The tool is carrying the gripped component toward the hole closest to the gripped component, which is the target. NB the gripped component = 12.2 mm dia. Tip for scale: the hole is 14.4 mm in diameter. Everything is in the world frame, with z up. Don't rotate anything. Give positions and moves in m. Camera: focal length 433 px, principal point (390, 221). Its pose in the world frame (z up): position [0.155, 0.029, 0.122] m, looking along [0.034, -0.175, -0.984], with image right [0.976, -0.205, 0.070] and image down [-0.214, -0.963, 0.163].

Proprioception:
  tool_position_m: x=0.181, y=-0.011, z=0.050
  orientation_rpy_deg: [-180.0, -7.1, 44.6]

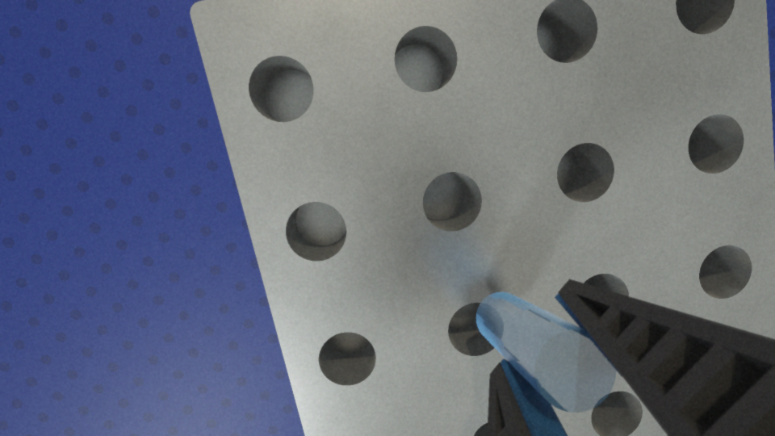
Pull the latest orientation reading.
[-180.0, -7.1, 44.6]
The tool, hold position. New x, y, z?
x=0.181, y=-0.011, z=0.050
